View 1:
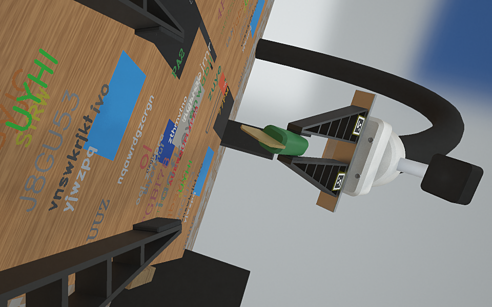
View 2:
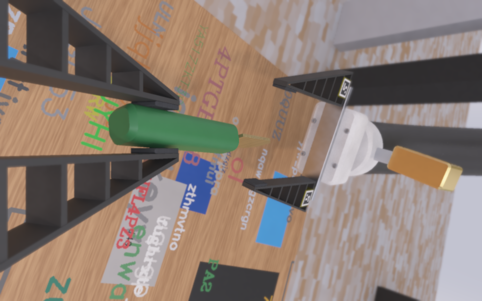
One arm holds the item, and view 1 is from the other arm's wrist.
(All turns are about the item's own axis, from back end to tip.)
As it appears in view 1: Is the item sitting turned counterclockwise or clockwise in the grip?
Clockwise
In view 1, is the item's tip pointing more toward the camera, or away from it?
Toward
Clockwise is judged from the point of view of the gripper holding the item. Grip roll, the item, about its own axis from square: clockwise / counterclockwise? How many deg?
13.2° counterclockwise
